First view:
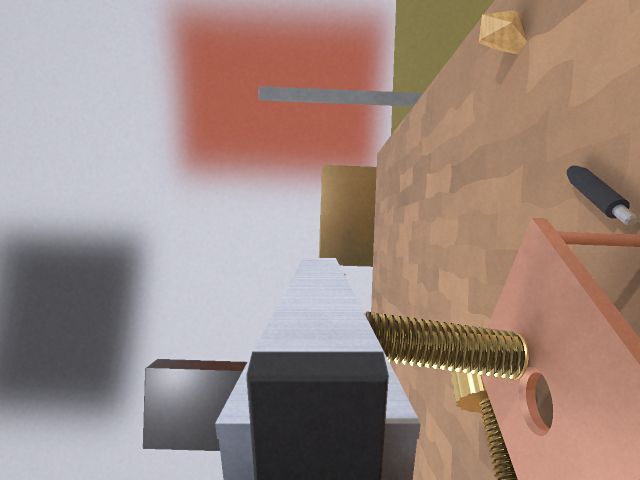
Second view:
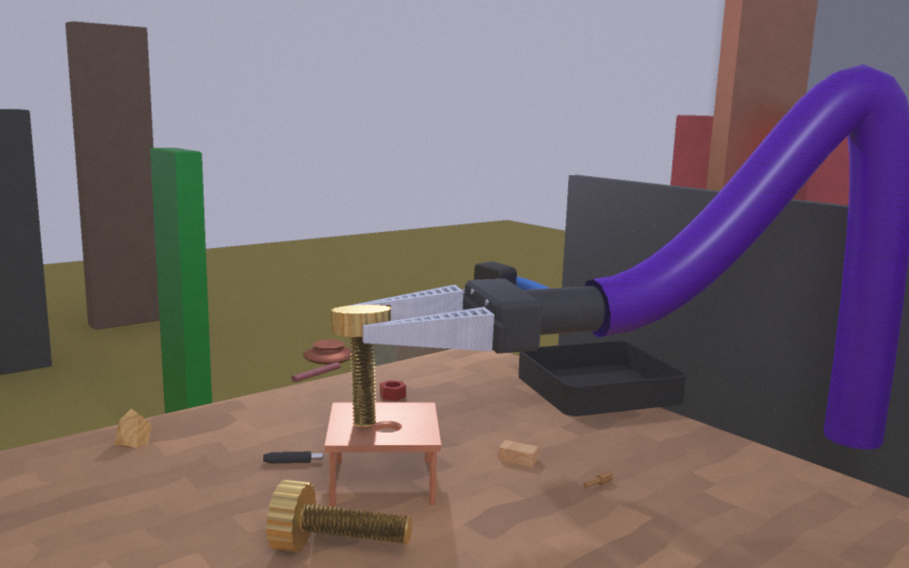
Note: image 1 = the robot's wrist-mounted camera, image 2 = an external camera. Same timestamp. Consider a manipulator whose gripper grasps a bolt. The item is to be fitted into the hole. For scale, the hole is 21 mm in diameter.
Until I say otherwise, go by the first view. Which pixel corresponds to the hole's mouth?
(534, 400)
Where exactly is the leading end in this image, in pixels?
(516, 355)
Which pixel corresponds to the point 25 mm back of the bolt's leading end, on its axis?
(458, 347)
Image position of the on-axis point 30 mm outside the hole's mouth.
(457, 398)
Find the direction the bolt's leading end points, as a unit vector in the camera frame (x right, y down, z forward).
[0.99, 0.15, 0.05]
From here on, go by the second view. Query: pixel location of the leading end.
(364, 423)
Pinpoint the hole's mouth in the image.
(387, 426)
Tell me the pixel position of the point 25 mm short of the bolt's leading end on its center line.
(363, 394)
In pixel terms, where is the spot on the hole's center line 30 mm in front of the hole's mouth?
(387, 392)
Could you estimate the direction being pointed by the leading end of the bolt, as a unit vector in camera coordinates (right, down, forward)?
[0.02, 0.99, 0.11]
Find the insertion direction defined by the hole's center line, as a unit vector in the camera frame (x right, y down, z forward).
[-0.03, 0.97, 0.22]
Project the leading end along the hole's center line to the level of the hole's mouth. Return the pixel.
(364, 425)
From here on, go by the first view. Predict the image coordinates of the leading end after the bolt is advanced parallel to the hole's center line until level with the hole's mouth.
(519, 356)
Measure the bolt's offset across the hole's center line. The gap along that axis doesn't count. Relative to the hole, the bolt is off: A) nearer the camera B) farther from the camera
B
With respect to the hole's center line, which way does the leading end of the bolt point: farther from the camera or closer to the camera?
Farther
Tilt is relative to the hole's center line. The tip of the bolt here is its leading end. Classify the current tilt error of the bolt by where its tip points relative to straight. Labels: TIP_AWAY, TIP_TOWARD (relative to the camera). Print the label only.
TIP_AWAY
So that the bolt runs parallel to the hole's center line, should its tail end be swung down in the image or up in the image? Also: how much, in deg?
6° down
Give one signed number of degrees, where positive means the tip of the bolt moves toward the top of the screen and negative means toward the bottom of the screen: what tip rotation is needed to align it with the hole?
6
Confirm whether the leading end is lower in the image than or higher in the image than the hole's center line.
Higher
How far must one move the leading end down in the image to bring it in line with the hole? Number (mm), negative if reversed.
16.9
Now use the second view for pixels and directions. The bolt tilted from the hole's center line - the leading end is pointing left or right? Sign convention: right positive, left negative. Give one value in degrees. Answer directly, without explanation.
2
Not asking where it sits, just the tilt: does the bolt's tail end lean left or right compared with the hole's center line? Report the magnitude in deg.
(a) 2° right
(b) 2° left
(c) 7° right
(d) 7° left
b
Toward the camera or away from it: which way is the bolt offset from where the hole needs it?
Away
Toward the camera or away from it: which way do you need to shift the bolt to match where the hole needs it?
Toward
